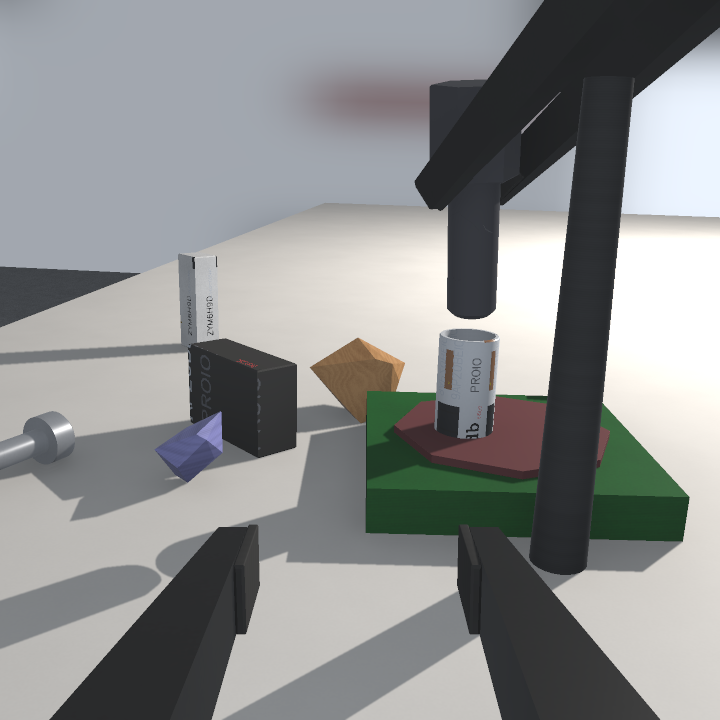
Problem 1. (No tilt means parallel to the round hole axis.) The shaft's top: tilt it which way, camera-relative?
Away from the camera.

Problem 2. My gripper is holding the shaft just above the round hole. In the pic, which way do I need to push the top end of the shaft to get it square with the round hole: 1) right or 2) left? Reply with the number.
1

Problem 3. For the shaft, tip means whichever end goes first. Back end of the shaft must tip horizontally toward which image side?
Right
